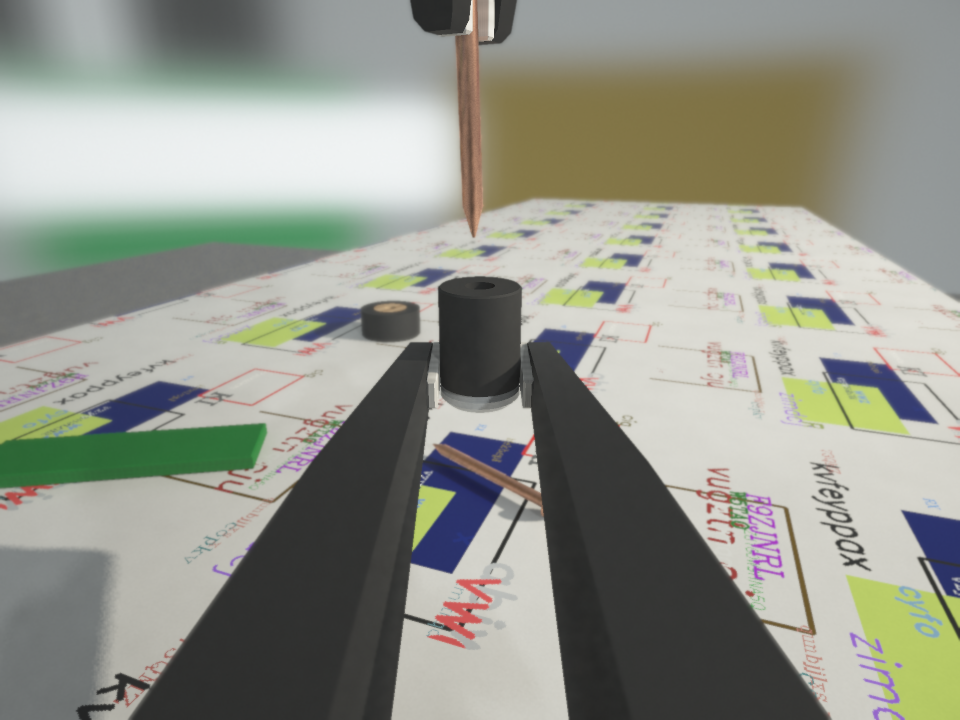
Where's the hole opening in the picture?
(479, 285)
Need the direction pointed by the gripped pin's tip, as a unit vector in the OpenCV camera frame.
[0.03, 0.91, 0.42]
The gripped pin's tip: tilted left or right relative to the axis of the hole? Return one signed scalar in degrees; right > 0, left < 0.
+2
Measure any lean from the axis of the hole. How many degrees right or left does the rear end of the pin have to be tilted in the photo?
2° right.
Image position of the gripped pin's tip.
(473, 237)
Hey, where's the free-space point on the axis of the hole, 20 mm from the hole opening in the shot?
(479, 186)
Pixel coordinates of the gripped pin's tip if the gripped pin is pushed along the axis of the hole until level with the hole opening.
(474, 285)
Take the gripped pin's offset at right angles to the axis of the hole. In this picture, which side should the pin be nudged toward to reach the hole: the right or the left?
It should be nudged toward the right.
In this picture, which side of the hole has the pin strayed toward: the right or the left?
It has strayed toward the left.
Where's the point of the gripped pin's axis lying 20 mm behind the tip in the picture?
(470, 132)
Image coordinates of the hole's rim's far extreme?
(479, 281)
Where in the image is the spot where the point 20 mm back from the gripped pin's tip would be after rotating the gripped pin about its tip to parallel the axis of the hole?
(473, 131)
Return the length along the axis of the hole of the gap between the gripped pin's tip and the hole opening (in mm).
10
